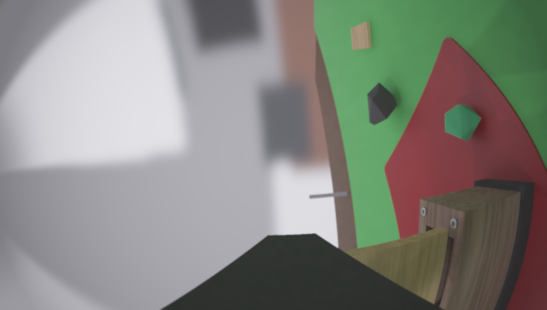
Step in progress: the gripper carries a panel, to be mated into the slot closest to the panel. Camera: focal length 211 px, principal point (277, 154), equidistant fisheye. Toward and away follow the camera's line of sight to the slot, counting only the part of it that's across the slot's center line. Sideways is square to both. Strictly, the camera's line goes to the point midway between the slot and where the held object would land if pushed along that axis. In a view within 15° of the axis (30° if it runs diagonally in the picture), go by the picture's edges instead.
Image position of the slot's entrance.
(442, 277)
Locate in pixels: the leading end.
(439, 268)
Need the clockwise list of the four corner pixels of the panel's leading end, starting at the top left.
(441, 226), (448, 230), (434, 304), (428, 299)
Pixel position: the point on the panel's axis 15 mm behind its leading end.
(412, 278)
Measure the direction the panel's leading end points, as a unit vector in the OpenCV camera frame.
[0.99, -0.11, -0.07]
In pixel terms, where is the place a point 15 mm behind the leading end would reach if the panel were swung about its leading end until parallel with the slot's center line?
(412, 277)
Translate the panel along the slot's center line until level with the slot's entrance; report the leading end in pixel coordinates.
(443, 267)
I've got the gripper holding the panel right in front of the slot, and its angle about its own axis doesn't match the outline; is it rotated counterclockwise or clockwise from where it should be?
It's rotated 2° clockwise from where it should be.
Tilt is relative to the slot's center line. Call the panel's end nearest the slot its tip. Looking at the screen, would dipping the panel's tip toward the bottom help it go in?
Yes
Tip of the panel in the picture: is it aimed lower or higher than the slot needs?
higher
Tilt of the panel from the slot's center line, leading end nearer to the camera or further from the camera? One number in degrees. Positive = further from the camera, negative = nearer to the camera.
0
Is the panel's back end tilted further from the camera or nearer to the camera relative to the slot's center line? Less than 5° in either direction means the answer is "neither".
neither
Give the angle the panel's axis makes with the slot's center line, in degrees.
2
